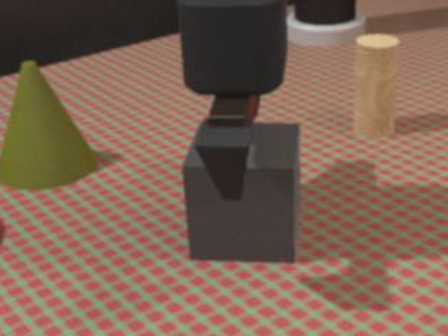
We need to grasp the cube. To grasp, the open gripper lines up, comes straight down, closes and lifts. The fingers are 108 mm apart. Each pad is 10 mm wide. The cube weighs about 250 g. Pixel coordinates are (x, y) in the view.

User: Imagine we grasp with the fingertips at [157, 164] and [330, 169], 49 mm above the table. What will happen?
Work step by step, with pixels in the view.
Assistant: Way in: clear.
The fingers overlap it by 15 mm from their tips.
Width at the pads: 64 mm
Once gripped, the pads press on it head-on.
Weight: about 250 g
Center of mass: [246, 190], 1 mm horizontally from the middle of where it's gripped
The pads can hold that.
Answer: It's held firmly, and lifts cleanly.
